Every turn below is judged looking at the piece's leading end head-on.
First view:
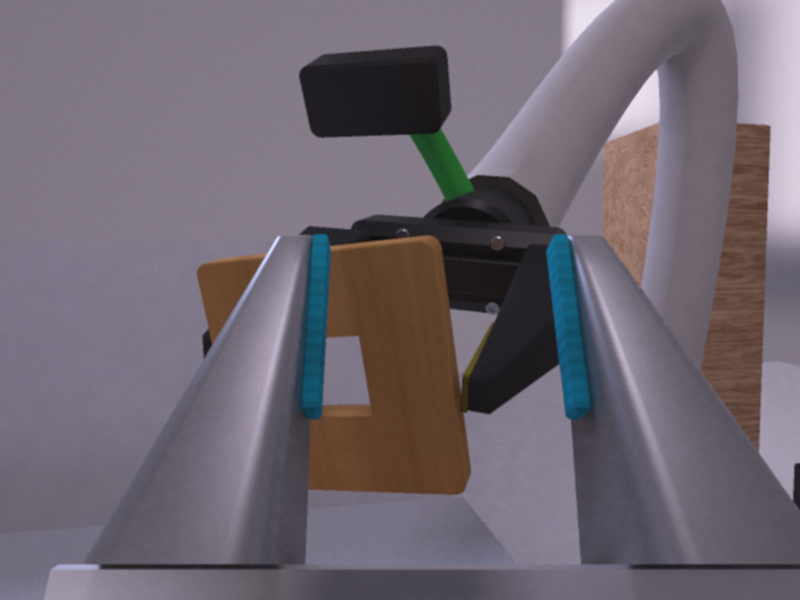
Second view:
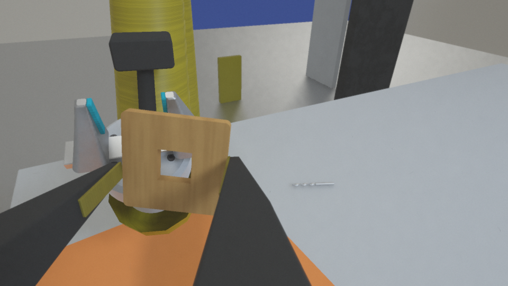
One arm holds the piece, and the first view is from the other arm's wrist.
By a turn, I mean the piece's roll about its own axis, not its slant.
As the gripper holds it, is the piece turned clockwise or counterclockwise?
counterclockwise
